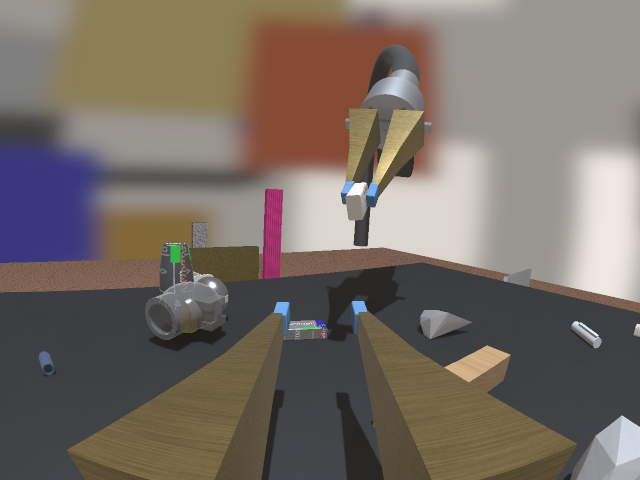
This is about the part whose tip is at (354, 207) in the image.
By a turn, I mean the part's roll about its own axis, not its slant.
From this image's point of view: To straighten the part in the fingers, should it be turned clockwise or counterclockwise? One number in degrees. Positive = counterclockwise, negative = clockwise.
-7
